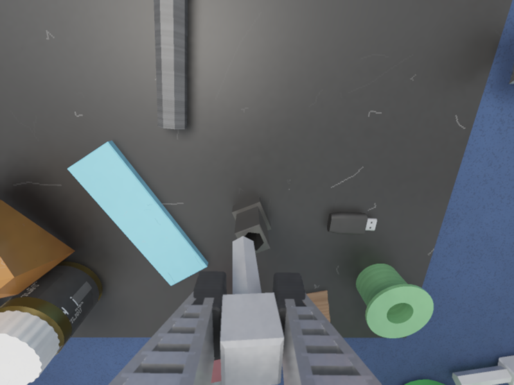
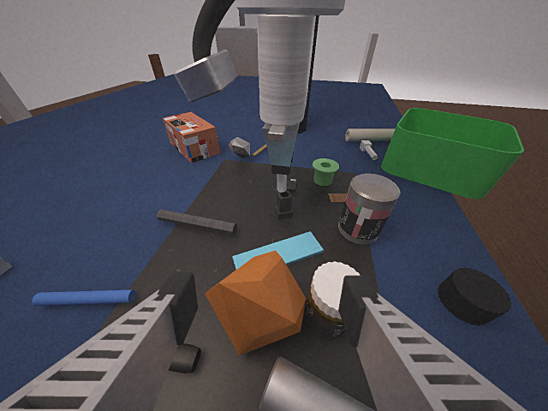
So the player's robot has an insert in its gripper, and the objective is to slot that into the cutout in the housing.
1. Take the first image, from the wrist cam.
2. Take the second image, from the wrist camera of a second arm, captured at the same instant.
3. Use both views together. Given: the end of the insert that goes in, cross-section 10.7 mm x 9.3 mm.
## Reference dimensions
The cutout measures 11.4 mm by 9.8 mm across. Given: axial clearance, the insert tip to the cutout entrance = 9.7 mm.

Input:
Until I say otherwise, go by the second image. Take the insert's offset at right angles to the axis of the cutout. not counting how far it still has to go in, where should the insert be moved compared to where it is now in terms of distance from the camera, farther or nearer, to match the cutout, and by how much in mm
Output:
farther, 4 mm
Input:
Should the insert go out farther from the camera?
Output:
Yes
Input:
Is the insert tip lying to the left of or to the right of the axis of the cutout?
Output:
left
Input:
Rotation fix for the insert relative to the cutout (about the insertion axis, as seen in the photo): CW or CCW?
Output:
CCW
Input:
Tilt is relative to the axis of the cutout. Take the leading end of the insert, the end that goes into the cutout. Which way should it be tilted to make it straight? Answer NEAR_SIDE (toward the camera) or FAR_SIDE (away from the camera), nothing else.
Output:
FAR_SIDE
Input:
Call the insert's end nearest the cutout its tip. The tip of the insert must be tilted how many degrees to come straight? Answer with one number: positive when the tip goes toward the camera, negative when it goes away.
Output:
-4°
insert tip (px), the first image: [242, 246]
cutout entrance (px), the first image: [252, 241]
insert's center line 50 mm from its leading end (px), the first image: [250, 346]
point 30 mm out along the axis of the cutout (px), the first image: [253, 283]
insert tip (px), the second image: [281, 189]
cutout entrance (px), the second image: [284, 194]
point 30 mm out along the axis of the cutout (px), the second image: [285, 173]
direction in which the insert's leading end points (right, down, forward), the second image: [0.01, 0.79, 0.61]
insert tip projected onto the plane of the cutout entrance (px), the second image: [281, 196]
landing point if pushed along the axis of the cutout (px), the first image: [243, 235]
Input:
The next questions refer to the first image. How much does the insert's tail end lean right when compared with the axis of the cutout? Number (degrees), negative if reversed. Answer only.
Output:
+3
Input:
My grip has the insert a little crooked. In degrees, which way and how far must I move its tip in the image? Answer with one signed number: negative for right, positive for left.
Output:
-3°
